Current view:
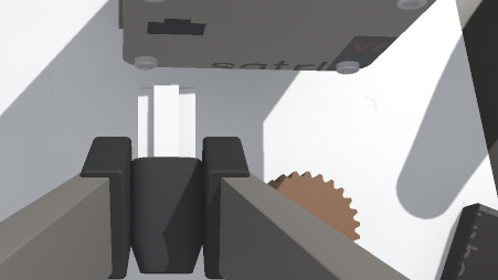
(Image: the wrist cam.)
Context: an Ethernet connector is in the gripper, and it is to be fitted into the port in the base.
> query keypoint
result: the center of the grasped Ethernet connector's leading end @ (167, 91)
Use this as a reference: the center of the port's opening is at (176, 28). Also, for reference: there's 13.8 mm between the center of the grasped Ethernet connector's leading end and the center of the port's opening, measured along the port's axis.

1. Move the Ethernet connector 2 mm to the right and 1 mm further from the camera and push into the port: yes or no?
No. Turn the Ethernet connector 4° clockwise, as seen from its back end. Then make that move, and push it straight in.
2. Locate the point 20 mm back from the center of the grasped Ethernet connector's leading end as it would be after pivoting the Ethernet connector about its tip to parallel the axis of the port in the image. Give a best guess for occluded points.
(166, 186)
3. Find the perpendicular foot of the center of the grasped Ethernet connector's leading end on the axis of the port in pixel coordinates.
(176, 92)
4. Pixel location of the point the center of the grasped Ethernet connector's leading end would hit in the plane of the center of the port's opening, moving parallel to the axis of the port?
(167, 27)
